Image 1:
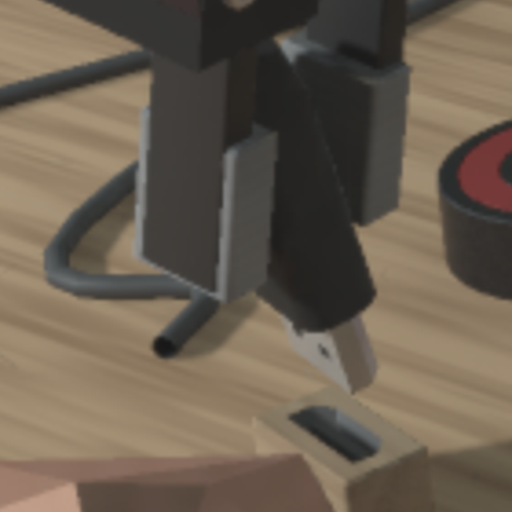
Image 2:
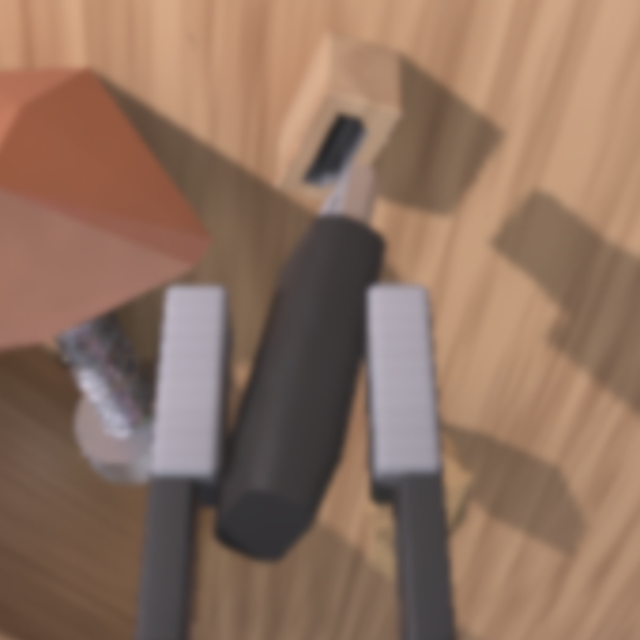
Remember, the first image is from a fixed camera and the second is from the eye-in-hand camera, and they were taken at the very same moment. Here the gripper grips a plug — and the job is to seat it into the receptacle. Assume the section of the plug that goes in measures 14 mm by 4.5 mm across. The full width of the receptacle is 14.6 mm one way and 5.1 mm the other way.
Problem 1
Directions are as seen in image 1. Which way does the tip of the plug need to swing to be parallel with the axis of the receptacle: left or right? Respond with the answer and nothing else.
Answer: Left
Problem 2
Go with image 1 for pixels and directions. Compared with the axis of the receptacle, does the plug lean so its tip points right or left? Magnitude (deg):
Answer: 10° right
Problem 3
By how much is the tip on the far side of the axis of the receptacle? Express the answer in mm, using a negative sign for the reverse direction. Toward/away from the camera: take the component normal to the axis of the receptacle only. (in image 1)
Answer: 1
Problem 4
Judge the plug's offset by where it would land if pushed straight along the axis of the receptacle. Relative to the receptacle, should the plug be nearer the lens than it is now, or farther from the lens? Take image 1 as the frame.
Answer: Nearer
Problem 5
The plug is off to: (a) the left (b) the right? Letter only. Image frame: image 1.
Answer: b
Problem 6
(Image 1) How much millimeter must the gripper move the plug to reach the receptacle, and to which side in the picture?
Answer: 1 mm to the left
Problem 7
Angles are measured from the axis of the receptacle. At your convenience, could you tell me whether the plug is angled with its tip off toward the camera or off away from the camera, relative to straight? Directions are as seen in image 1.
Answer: Away
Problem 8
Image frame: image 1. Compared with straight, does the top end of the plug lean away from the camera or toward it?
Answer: toward
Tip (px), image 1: (340, 362)
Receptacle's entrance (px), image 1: (338, 431)
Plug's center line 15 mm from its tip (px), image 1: (301, 250)
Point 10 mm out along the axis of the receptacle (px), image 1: (328, 351)
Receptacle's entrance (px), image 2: (336, 152)
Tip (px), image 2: (347, 200)
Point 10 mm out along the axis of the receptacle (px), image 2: (334, 214)
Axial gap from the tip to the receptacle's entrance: 8 mm
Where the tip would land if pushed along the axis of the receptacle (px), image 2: (348, 153)
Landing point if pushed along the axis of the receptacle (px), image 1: (348, 424)
